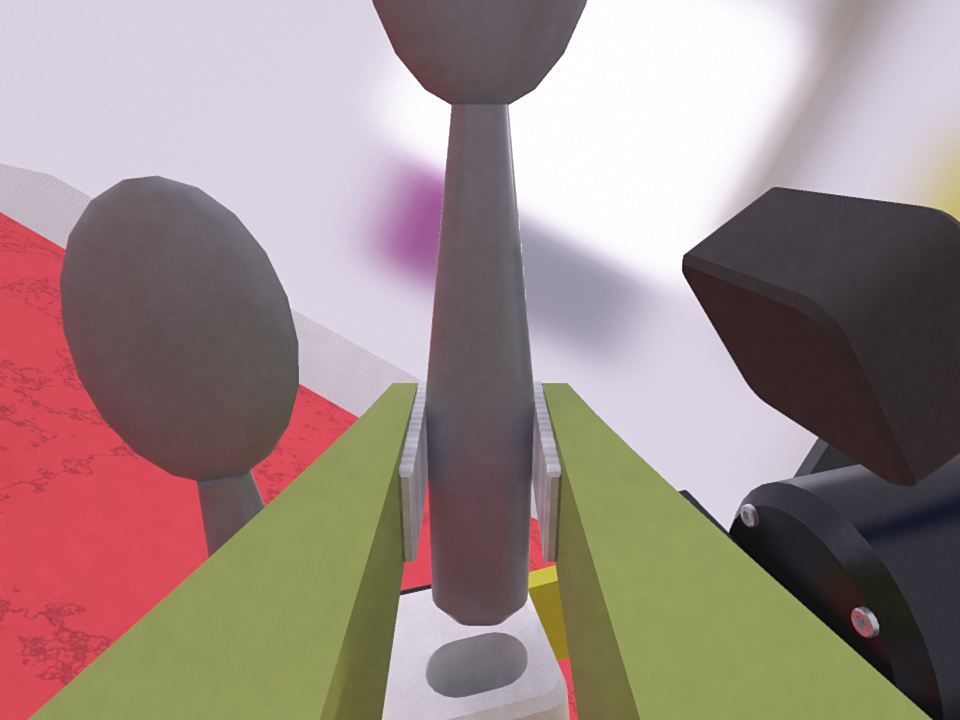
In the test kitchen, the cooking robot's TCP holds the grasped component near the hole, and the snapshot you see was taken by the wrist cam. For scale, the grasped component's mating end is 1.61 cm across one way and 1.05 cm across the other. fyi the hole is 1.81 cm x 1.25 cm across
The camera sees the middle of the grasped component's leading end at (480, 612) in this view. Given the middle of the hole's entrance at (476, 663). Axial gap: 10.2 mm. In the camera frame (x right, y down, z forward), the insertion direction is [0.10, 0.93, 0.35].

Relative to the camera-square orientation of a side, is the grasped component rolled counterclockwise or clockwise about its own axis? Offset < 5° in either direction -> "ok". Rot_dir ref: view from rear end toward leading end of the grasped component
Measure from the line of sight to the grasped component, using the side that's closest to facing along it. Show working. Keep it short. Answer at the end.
Across its leading end, its midline runs from (451, 612) to (508, 612)
Square to the camera, that would run from (451, 612) to (508, 612)
So it's rolled about 0°
=> ok
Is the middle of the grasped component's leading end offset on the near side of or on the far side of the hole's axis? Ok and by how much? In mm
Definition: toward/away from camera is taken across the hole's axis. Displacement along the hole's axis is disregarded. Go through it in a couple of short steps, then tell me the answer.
Leading end at (480, 612), hole at (476, 663)
Gap along the axis ≈ 10.2 mm
Pushed straight in, it lands at (486, 658)
Its miss has a component of 3.0 px to the far side
Scale that way ≈ 4.5 px/mm
Offset = 3.0 / 4.5 = 0.7 mm
=> far side, 0.7 mm
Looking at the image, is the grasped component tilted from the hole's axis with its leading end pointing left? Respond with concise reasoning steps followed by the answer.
Leading end at (480, 612)
50 mm back along its center line: (480, 330)
If it were straight, that would be at (443, 331)
The difference has a component of 36.1 px right
At about 7.06 px/mm, that's 36.1 / 7.06 = 5.1 mm
Its rear end leans asin(5.1 / 50) = 6° that way, so its leading end points left
=> yes
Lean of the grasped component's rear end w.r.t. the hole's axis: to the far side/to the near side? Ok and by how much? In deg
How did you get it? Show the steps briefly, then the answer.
If it were straight, the grasped component would be seen about 48° from end-on
It's seen about 48° from end-on
Its rear end leans 48 - 48 = 0°
=> 0°
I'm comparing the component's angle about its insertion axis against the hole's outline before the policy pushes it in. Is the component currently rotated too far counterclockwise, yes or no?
No.
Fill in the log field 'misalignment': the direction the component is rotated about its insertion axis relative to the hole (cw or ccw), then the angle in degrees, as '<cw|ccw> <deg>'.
cw 12
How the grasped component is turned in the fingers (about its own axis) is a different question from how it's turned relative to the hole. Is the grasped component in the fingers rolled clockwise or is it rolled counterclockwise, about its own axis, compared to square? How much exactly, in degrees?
0°
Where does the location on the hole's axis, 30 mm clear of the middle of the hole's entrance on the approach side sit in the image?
(456, 516)
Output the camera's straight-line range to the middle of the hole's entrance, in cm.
12.4 cm
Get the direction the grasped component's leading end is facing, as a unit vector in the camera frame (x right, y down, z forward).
[0.00, 0.93, 0.36]
